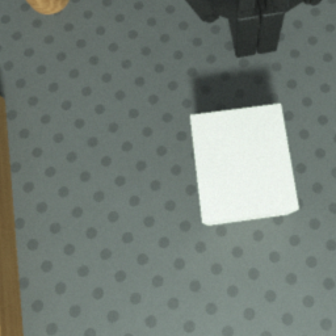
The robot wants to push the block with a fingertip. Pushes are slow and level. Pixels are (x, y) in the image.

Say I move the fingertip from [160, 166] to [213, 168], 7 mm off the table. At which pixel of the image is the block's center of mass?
[242, 168]

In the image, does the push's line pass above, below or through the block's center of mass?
Through it

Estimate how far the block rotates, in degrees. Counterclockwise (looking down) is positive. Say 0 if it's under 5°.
0
